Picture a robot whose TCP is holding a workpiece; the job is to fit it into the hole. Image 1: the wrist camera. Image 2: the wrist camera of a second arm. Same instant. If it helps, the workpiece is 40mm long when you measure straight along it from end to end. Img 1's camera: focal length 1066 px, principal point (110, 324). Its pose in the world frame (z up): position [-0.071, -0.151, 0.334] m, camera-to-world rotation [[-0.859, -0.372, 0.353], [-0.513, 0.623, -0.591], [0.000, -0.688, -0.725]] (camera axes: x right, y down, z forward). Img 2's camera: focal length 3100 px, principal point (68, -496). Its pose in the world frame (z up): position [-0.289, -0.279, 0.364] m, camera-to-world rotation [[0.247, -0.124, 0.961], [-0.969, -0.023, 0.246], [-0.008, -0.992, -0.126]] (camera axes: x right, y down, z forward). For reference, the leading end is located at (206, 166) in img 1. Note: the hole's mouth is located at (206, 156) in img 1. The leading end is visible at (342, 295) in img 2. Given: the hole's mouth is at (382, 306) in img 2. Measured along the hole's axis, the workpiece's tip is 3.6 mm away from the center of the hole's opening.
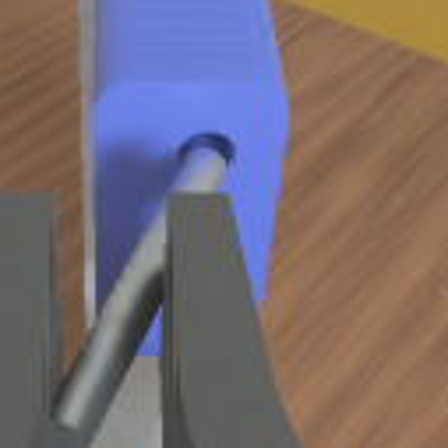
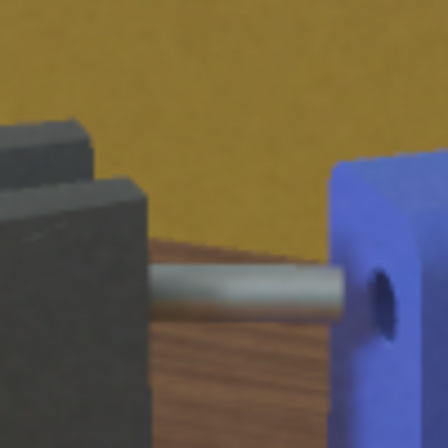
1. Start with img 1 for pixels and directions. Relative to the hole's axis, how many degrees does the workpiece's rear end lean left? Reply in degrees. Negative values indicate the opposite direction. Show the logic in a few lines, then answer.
Leading end at (206, 166)
30 mm back along its center line: (105, 356)
If it were straight, that would be at (226, 371)
The difference has a component of 118.9 px left
At about 10.85 px/mm, that's 118.9 / 10.85 = 11.0 mm
Its rear end leans asin(11.0 / 30) = 22° that way, so its leading end points right
=> 22
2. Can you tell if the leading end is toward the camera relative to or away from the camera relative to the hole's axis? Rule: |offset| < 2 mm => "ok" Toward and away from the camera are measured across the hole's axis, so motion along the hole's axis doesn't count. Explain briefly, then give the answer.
Img 1: leading end at (206, 166), hole at (206, 156)
Img 2: leading end at (342, 295), hole at (382, 306)
Let g be the gap along the axis, d the offset away from img 1's camera, and s the offset to the right in img 1
s ≈ -0.2 mm
In img 1 it looks 1.1 mm out along the axis: 0.61 g + 0.79 d = 1.1
In img 2 it looks 3.3 mm out along the axis: 0.94 g + 0.09 d - 0.34 s = 3.3
Solving: g = 3.6 mm, d = -1.4 mm
=> ok
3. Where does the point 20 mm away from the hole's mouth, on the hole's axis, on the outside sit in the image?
(218, 278)
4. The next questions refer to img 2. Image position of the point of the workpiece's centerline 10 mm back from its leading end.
(227, 293)
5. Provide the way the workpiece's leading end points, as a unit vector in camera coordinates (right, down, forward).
[1.00, -0.01, -0.09]
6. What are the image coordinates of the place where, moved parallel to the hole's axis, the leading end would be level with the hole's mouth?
(380, 290)
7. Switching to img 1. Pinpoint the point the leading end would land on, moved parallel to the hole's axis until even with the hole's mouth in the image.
(204, 146)
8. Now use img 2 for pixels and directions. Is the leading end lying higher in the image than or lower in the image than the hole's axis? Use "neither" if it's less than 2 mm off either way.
neither
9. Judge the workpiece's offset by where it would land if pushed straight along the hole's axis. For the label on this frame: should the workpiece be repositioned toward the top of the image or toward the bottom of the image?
Bottom
